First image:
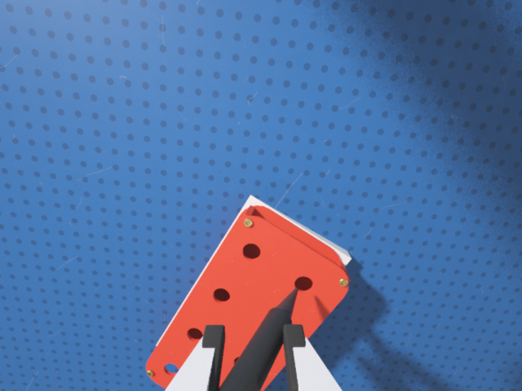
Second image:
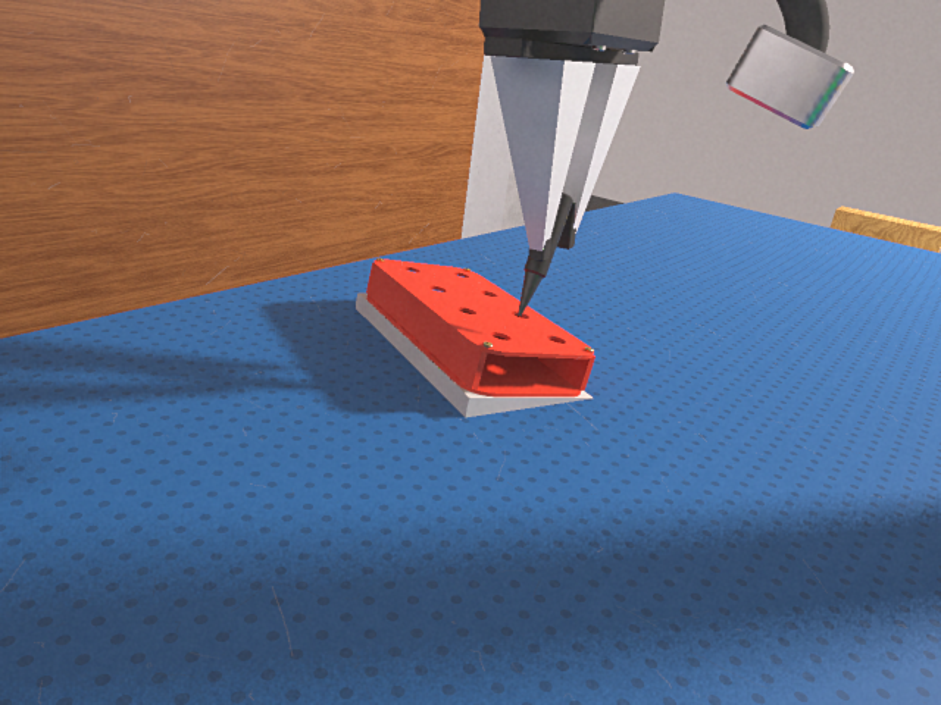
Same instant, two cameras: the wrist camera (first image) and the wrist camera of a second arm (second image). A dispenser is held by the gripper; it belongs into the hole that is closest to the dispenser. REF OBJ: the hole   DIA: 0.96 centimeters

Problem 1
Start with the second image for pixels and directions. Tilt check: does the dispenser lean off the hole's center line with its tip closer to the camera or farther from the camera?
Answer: closer
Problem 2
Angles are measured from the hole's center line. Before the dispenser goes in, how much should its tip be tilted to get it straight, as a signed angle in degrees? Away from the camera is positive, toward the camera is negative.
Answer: +20°
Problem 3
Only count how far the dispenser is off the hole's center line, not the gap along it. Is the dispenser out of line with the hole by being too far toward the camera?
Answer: No
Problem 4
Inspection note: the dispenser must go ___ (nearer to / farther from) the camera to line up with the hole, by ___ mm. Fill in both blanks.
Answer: Nearer to, 2 mm
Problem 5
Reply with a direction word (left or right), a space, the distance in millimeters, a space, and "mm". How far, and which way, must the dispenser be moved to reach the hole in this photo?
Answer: left 6 mm
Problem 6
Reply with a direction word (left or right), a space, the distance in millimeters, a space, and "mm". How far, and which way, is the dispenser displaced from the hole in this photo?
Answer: right 6 mm
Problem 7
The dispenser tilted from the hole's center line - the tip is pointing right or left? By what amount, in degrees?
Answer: left, 4°
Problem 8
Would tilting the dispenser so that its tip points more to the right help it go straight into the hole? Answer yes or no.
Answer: yes
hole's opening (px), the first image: (303, 284)
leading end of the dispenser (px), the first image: (296, 289)
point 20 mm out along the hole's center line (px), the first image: (306, 311)
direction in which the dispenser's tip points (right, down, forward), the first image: [0.45, -0.26, 0.85]
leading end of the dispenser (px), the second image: (519, 315)
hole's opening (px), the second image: (500, 336)
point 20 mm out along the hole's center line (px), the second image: (512, 294)
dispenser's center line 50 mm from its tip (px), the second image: (557, 210)
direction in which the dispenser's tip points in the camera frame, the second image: [-0.34, 0.94, -0.02]
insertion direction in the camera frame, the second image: [-0.24, 0.92, 0.32]
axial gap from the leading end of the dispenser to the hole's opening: 0.011 m
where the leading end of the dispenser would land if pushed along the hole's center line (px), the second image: (513, 338)
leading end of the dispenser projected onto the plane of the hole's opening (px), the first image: (296, 276)
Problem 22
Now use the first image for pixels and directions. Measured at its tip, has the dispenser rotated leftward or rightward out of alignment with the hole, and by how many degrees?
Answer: Rightward, 21°
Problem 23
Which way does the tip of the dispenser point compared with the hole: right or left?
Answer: Right
